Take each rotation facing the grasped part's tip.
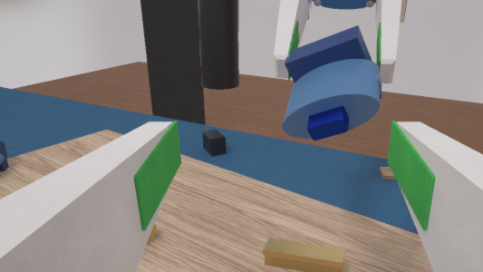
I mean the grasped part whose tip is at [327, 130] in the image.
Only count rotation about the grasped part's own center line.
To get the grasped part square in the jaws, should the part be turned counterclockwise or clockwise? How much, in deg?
Clockwise, 24°
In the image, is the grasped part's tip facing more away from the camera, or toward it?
Toward
